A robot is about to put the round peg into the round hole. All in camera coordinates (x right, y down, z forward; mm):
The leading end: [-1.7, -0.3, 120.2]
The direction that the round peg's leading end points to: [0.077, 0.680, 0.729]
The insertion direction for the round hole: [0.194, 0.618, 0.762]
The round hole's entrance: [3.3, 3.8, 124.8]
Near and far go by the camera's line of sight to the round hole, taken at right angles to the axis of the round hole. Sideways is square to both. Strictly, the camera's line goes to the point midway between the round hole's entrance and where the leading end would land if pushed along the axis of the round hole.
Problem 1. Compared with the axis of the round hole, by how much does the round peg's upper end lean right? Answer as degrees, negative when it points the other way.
7

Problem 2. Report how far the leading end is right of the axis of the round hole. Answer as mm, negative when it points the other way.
-3.6

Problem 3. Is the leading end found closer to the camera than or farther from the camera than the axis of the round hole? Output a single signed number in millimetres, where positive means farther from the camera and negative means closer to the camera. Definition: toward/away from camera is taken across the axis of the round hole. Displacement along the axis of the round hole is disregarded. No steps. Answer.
1.2

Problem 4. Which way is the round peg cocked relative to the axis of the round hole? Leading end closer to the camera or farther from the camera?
Closer
